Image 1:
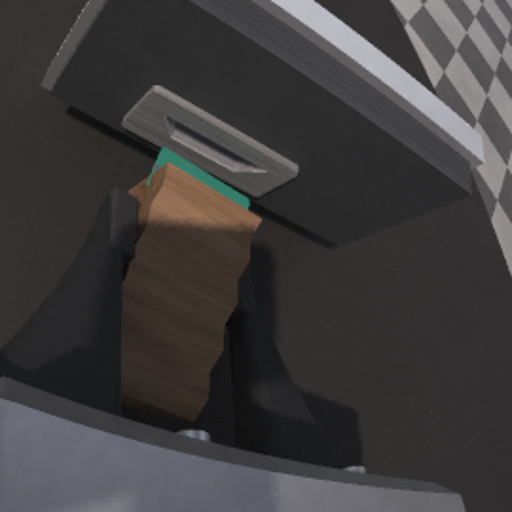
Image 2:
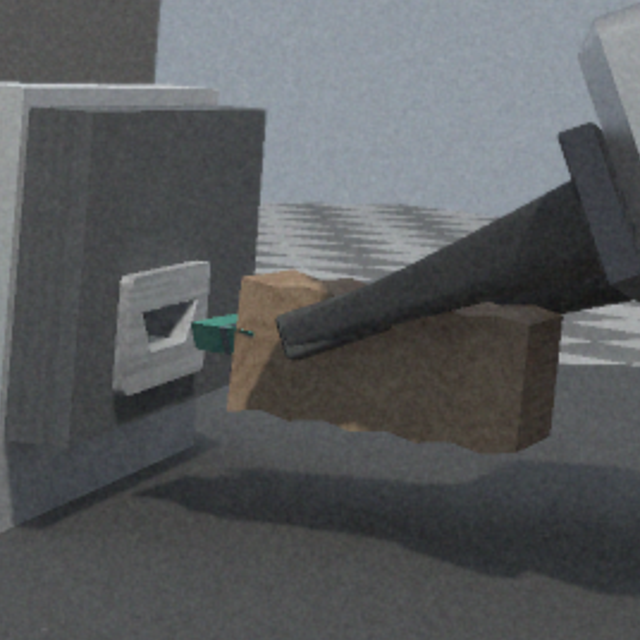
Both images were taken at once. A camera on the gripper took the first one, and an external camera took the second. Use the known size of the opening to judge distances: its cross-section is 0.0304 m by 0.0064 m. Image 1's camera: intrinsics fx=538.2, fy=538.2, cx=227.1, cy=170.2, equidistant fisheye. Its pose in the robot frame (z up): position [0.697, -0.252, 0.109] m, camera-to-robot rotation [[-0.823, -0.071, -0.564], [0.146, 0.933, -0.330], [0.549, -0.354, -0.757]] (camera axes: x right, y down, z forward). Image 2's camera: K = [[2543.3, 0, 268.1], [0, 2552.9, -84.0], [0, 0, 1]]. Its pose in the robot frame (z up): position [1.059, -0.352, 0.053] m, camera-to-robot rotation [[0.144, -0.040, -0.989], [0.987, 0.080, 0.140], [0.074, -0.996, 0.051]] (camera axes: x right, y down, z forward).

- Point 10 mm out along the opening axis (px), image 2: (225, 331)
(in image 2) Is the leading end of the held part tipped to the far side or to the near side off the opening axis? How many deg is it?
Far side, 3.9 degrees
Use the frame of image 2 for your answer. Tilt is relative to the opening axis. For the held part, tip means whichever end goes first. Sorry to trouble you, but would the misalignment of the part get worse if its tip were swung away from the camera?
Yes
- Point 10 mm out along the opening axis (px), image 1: (201, 182)
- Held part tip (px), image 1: (203, 176)
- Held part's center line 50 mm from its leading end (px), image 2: (499, 375)
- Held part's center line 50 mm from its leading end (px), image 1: (133, 369)
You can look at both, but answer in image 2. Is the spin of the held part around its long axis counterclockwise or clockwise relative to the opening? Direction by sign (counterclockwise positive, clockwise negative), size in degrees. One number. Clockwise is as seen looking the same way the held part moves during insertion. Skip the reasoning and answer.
-0.5
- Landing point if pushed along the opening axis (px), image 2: (170, 325)
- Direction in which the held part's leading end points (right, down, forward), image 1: [0.28, -0.81, 0.52]
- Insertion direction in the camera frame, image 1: [0.20, -0.83, 0.53]
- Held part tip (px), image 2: (215, 330)
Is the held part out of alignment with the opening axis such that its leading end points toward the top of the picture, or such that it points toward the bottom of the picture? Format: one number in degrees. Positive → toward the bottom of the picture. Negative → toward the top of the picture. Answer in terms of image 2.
-2.8
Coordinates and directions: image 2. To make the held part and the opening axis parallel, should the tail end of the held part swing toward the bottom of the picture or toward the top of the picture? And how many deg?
Up, 2.8 degrees
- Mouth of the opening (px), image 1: (210, 149)
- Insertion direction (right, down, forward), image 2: [-0.96, -0.06, 0.27]
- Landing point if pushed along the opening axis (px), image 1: (210, 150)
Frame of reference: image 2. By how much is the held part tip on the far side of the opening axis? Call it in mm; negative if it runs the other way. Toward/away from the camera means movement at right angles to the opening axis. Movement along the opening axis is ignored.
0.1
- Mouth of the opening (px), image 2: (169, 325)
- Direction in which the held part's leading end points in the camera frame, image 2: [-0.94, -0.09, 0.34]
